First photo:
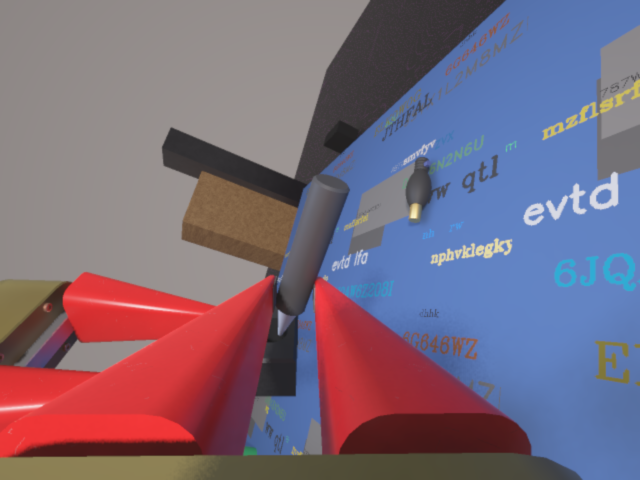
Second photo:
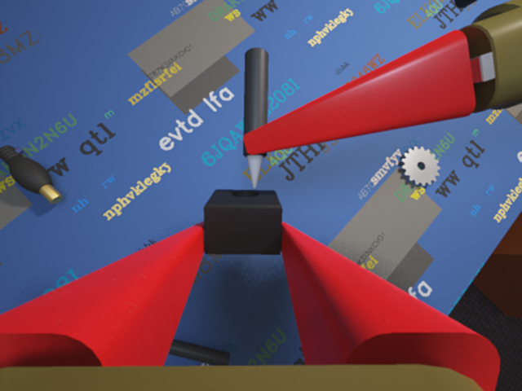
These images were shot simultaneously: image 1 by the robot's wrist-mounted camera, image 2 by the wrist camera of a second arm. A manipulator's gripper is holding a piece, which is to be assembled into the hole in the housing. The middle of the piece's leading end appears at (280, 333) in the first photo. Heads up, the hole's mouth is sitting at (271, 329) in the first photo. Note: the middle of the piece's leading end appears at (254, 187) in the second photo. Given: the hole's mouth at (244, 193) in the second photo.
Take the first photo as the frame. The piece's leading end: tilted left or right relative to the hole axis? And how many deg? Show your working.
Leading end at (280, 333)
50 mm back along its center line: (307, 252)
If it were straight, that would be at (277, 249)
The difference has a component of 29.8 px right
At about 2.37 px/mm, that's 29.8 / 2.37 = 12.6 mm
Its rear end leans asin(12.6 / 50) = 15° that way, so its leading end points left
Answer: Left, 15°
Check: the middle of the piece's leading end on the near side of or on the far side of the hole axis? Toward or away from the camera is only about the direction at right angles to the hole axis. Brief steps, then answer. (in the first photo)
The first photo: leading end at (280, 333), hole at (271, 329)
The second photo: leading end at (254, 187), hole at (244, 193)
Let g be the gap along the axis, d the offset away from the first photo's camera, and s the offset to the right in the first photo
s ≈ 4.2 mm
In the first photo it looks -2.4 mm out along the axis: 0.7 g + 0.71 d - 0.01 s = -2.4
In the second photo it looks 3.8 mm out along the axis: 0.98 g - 0.02 d + 0.22 s = 3.8
Solving: g = 2.8 mm, d = -6.1 mm
Answer: Near side
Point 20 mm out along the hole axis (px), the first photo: (270, 299)
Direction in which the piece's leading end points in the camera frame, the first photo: [-0.29, 0.83, 0.48]
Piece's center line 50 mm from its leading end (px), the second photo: (255, 106)
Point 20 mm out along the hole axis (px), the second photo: (245, 160)
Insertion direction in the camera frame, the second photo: [-0.02, 0.97, 0.22]
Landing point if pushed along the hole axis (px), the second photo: (254, 192)
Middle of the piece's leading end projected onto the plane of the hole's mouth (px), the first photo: (280, 338)
